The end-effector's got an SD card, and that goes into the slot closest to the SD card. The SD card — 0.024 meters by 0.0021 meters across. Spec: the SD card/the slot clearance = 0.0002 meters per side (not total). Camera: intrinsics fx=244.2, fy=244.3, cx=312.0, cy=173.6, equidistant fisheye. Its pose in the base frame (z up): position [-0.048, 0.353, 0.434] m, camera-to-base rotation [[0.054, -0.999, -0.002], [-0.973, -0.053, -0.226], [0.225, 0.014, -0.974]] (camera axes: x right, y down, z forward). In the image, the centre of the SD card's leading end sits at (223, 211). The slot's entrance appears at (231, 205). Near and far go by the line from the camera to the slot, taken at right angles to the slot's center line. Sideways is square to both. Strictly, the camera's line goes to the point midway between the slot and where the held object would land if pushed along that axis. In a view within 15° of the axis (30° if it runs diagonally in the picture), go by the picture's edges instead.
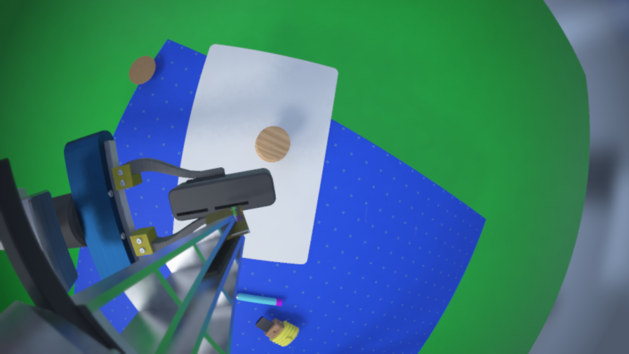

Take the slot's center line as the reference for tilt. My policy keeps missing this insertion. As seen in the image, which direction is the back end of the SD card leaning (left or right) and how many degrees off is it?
Right, 14 degrees

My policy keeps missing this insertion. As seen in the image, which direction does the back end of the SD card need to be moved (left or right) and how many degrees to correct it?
Left, 14 degrees

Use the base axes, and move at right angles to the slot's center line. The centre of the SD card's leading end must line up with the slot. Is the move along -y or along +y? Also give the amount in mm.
4 mm -y

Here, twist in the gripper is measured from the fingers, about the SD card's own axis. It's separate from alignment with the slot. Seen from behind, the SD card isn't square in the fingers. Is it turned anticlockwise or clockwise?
clockwise

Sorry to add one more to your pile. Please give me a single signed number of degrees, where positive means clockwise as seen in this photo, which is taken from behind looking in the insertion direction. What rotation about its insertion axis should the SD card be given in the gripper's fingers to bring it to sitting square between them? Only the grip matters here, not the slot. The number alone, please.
-10

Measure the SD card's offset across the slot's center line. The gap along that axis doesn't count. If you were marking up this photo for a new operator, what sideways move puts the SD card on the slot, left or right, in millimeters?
Right, 4 mm

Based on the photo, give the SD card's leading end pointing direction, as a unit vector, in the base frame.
[0.28, 0.21, -0.94]

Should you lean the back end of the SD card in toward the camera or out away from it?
toward

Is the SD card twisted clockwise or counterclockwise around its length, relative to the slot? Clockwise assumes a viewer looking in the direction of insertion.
Counterclockwise

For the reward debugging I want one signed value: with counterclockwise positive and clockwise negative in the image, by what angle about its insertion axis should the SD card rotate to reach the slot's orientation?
-3°

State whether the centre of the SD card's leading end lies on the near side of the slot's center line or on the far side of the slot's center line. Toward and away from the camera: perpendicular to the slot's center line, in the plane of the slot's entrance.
Far side

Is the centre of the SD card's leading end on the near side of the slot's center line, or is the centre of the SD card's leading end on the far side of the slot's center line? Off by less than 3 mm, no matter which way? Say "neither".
neither
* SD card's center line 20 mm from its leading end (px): (226, 226)
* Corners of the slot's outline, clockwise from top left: (214, 206), (248, 200), (248, 204), (215, 210)
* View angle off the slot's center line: 17°
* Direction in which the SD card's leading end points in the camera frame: [-0.40, -0.31, 0.86]
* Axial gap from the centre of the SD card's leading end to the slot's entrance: 12 mm
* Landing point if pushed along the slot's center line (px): (225, 206)
